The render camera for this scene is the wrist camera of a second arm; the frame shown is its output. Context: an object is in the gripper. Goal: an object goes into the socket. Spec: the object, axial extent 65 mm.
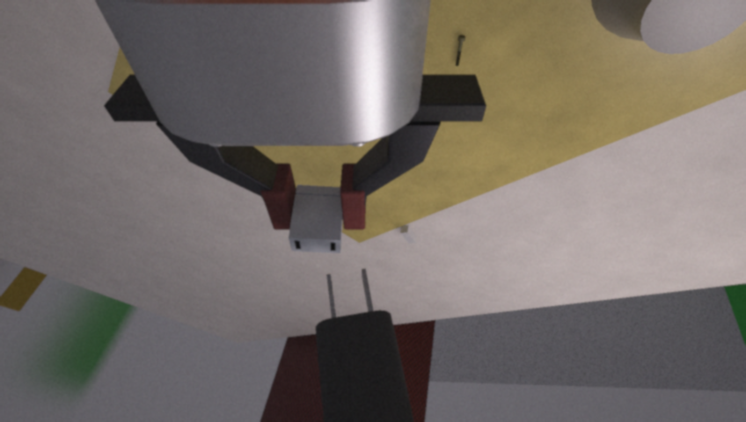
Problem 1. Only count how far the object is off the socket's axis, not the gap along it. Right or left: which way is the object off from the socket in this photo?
It's off to the right.

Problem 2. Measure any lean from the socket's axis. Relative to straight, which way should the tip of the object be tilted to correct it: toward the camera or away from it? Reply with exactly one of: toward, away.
toward

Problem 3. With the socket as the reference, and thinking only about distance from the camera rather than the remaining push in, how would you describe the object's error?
Further from the camera than the target

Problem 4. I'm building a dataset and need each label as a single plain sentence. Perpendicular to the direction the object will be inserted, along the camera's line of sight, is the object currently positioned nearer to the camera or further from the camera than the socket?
It is positioned further from the camera.

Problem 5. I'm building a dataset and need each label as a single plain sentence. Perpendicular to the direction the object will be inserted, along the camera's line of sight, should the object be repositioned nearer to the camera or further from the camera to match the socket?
It should be repositioned nearer to the camera.

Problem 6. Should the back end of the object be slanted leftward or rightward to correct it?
It should be slanted leftward.

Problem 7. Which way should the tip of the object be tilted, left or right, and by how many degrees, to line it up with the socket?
Right, 11 degrees
